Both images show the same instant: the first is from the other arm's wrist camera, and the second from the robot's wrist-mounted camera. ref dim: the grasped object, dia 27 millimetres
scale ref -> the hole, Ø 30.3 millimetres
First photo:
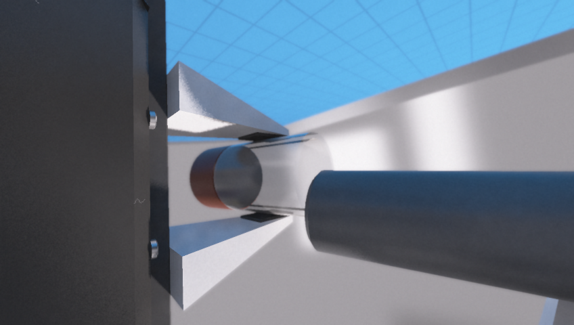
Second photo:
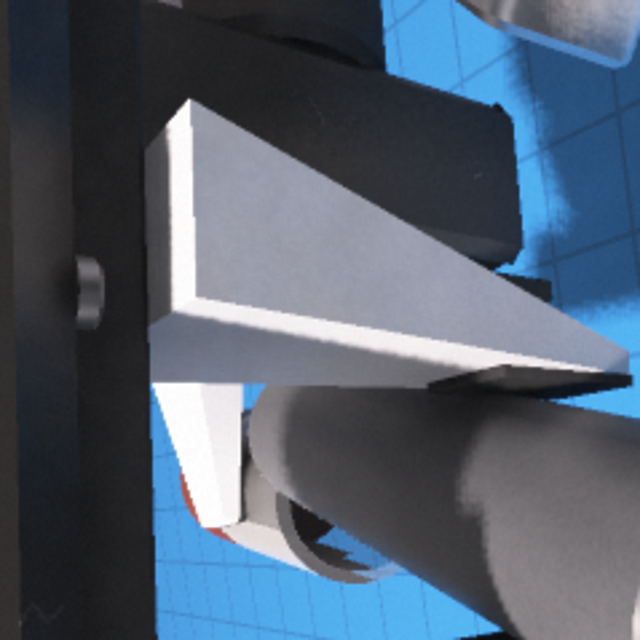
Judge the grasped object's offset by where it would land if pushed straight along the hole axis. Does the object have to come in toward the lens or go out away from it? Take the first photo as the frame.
out
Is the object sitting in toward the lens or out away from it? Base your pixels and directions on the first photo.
in
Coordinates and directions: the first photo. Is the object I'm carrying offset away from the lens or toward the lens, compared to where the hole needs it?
It's offset toward the lens.
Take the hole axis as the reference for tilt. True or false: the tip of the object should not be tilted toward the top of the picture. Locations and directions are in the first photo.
True
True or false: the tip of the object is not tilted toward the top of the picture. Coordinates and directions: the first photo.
False
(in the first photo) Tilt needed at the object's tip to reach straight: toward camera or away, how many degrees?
Away, 7°
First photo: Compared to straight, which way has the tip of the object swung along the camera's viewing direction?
Toward the camera
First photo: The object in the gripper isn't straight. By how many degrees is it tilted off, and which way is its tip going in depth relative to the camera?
7°, tip toward the camera
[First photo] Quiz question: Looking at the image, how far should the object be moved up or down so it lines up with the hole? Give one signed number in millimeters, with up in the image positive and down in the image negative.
+13 mm
